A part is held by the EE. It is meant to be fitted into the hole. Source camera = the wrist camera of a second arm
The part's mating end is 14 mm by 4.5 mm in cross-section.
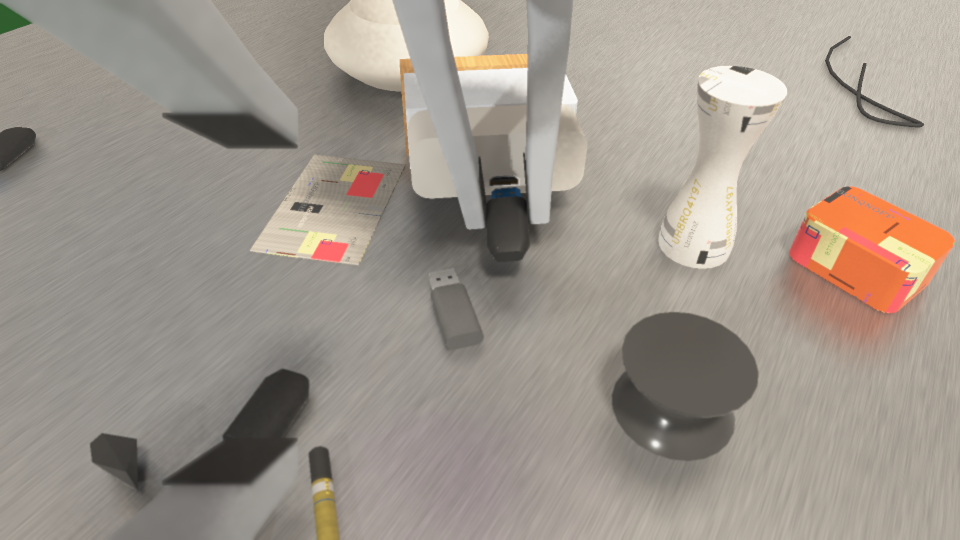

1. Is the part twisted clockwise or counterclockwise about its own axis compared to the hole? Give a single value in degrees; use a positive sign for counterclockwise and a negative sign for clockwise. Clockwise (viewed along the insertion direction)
7

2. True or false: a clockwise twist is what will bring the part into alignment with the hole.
True

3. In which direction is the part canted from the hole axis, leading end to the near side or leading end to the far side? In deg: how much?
near side, 5°

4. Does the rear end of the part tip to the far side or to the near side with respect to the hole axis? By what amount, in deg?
far side, 5°

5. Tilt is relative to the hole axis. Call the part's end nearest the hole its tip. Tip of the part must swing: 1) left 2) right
1

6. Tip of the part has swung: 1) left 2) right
2
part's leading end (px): (505, 190)
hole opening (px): (504, 181)
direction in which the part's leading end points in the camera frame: [-0.01, -0.76, 0.65]
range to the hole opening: 32.0 cm
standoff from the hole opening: 6.4 mm
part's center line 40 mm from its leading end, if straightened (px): (518, 244)
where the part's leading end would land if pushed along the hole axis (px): (504, 183)
